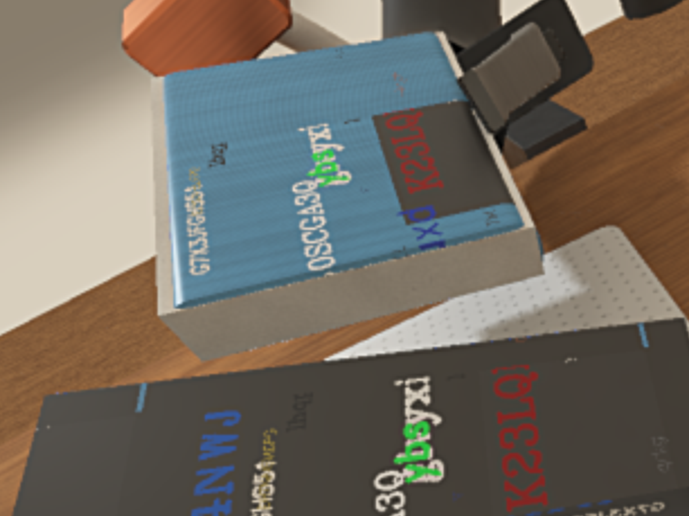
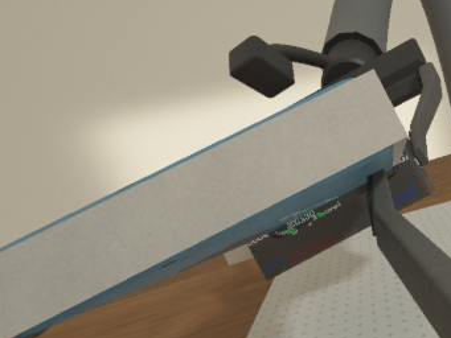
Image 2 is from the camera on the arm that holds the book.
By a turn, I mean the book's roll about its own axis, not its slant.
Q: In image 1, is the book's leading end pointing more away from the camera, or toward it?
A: Toward
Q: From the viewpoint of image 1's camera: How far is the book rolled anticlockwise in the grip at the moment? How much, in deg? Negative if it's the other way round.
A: -20
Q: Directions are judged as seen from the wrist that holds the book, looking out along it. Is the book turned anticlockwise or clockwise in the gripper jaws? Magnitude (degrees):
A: 20 deg anticlockwise
